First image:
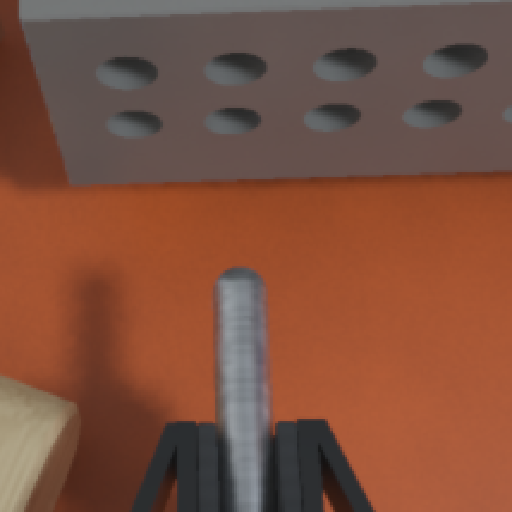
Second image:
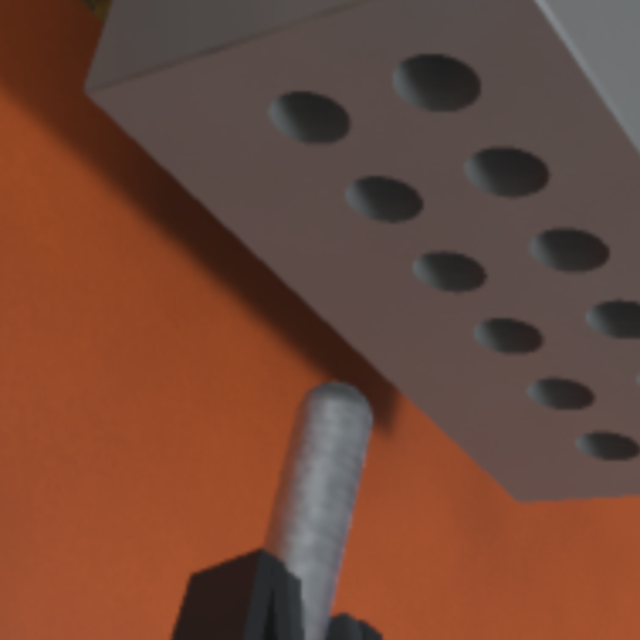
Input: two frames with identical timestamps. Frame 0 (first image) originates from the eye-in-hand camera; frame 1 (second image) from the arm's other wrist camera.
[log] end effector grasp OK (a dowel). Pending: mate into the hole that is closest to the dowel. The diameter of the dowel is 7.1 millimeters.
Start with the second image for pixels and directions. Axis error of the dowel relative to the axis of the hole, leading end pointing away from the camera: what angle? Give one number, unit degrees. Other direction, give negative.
0.0
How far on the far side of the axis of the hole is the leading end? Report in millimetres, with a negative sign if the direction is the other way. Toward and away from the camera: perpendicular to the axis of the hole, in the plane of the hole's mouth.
0.1
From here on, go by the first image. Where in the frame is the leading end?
x=238, y=268
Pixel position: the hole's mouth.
x=232, y=121
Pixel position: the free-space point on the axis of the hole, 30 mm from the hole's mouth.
x=241, y=337
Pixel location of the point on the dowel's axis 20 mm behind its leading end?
x=244, y=422
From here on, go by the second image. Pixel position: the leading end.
x=340, y=387
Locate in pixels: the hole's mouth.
x=384, y=200
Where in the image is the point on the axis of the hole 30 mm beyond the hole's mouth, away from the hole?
x=320, y=477
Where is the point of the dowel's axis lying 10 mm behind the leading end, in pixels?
x=318, y=485
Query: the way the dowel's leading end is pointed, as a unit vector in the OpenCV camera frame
[0.25, -0.89, 0.37]
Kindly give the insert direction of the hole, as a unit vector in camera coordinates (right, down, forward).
[0.25, -0.89, 0.37]
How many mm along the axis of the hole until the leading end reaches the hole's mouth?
20.8 mm
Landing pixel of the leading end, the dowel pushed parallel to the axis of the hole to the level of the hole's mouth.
x=383, y=200
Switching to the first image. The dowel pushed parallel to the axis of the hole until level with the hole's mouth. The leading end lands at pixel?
x=233, y=121
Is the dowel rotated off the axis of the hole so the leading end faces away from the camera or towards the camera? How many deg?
0.0°
